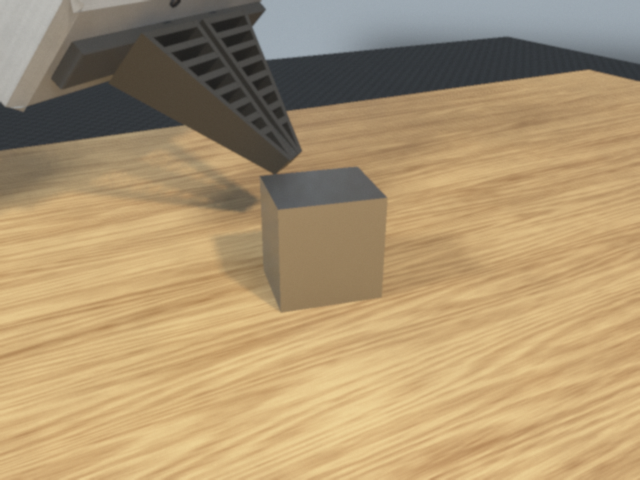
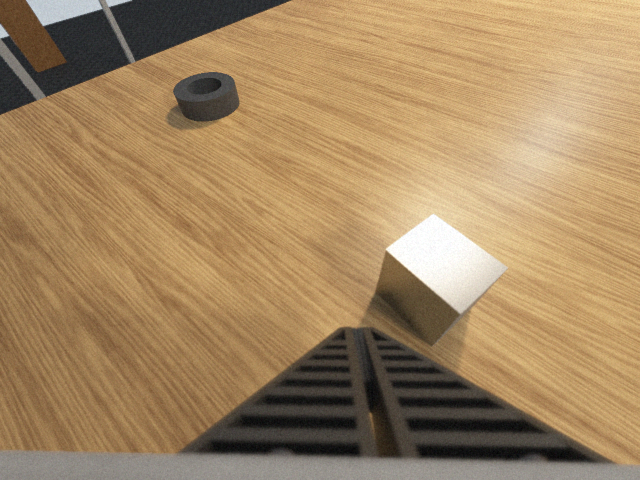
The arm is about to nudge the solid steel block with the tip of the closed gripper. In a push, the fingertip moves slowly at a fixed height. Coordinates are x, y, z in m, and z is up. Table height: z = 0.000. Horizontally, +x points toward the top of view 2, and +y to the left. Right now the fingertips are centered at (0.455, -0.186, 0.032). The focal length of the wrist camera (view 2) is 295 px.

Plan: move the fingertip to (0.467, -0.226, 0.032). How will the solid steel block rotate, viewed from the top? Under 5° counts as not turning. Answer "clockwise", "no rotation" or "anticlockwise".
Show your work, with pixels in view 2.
The push goes from (356, 339) to (449, 307).
In view 2, it goes mostly right.
The center of mass is at (432, 281). Projected to the push's height, it's at (439, 269).
The push's line passes below the center of mass.
Pushing right, below the center of mass, turns it counterclockwise.
Answer: anticlockwise

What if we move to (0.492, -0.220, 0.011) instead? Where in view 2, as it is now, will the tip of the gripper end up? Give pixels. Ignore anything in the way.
(413, 280)

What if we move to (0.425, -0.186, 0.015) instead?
(359, 432)

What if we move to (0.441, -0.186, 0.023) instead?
(357, 380)
